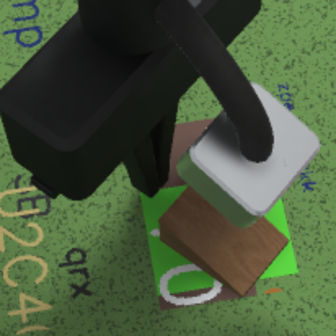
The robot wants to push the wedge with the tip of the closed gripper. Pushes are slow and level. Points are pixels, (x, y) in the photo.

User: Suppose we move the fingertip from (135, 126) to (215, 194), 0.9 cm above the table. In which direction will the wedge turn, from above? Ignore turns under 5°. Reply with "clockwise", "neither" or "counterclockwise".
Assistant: clockwise
